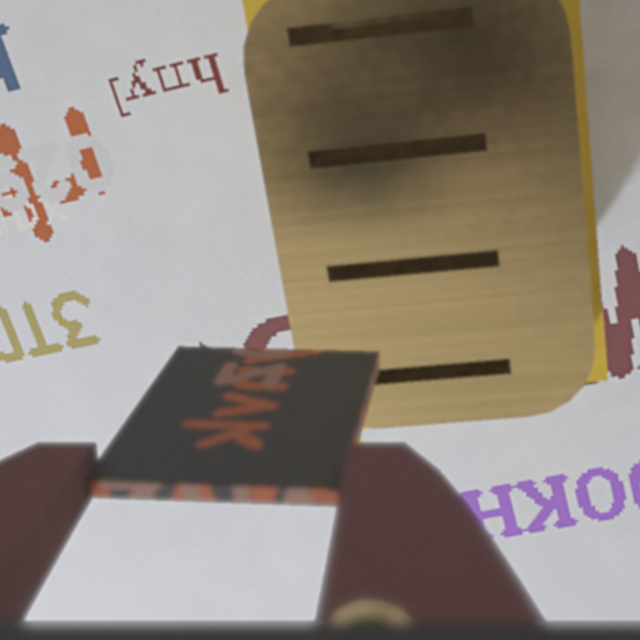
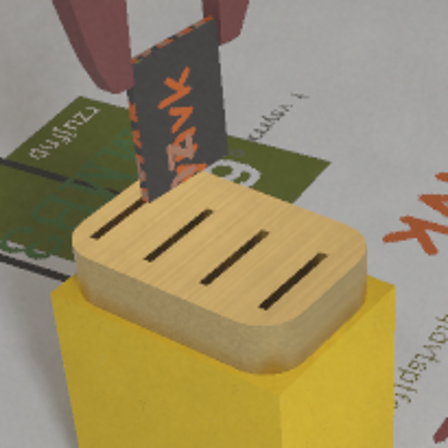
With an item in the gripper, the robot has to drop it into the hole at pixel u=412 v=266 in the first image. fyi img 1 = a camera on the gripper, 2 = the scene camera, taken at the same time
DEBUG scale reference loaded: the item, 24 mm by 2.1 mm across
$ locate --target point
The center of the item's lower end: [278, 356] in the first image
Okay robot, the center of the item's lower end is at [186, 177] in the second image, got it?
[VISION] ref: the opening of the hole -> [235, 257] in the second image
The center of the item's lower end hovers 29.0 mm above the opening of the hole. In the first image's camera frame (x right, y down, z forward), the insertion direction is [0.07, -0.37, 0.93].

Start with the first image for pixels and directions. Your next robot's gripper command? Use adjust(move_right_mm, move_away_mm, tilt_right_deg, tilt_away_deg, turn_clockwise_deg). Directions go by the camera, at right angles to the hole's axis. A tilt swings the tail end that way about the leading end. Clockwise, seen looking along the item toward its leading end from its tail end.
adjust(12.3, -5.5, 1, 1, -7)

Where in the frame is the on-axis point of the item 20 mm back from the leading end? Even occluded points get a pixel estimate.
[241, 433]

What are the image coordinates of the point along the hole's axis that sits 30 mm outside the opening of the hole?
[391, 354]

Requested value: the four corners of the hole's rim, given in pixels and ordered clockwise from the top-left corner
[326, 265], [498, 249], [499, 266], [328, 282]

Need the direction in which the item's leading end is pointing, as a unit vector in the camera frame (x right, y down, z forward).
[0.07, -0.35, 0.93]

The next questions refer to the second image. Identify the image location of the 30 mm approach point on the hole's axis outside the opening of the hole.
[226, 145]

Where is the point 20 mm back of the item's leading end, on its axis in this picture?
[176, 93]

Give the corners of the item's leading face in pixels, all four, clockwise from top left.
[142, 200], [221, 151], [228, 154], [149, 204]

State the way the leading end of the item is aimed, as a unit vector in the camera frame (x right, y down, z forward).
[0.07, 0.72, 0.69]

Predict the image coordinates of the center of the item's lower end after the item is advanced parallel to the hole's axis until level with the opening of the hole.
[197, 286]

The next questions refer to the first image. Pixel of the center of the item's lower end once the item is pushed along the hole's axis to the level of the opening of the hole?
[318, 271]
